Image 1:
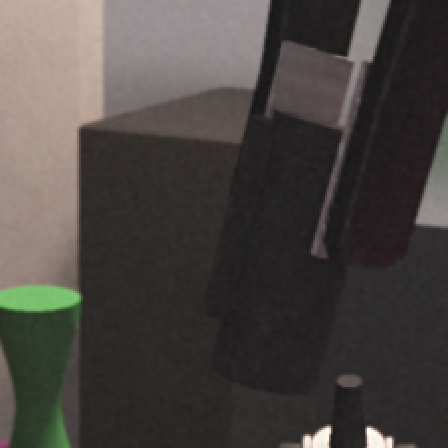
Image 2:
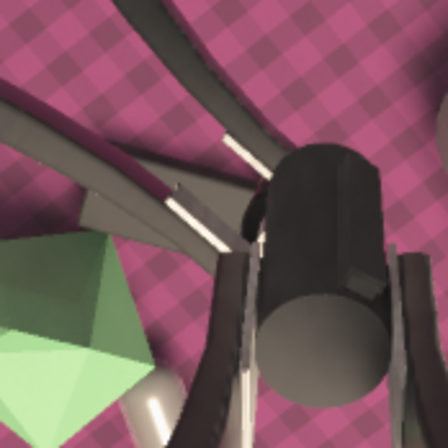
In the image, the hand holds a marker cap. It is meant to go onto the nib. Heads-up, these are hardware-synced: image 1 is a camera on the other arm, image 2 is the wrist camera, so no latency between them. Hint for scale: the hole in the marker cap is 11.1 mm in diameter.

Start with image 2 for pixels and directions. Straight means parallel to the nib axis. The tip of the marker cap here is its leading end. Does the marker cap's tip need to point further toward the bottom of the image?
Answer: Yes

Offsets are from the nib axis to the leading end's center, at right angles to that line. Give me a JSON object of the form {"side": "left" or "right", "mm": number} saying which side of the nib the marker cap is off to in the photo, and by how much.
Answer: {"side": "right", "mm": 4.5}

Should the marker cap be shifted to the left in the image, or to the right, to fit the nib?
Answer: It should be shifted to the left.

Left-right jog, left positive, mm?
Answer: 4.5 mm

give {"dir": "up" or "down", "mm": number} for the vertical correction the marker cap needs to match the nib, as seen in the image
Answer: {"dir": "down", "mm": 9.9}

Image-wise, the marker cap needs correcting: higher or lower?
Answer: Lower

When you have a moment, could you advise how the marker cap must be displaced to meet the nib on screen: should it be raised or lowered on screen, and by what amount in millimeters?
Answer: Lowered, 9.9 mm
